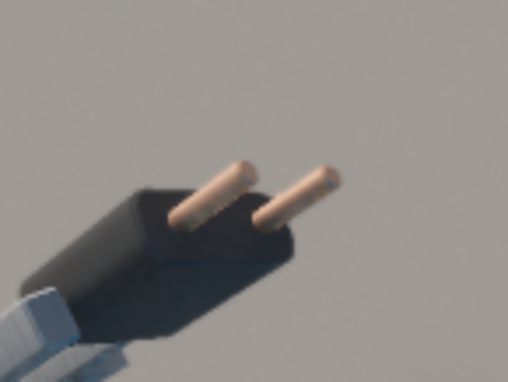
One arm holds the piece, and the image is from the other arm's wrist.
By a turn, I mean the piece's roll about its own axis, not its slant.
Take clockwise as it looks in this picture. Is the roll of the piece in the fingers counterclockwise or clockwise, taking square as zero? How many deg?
clockwise, 14°

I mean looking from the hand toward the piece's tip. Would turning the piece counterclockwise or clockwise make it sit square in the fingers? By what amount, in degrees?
clockwise, 14°

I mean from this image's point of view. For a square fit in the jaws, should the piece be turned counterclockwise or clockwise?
counterclockwise
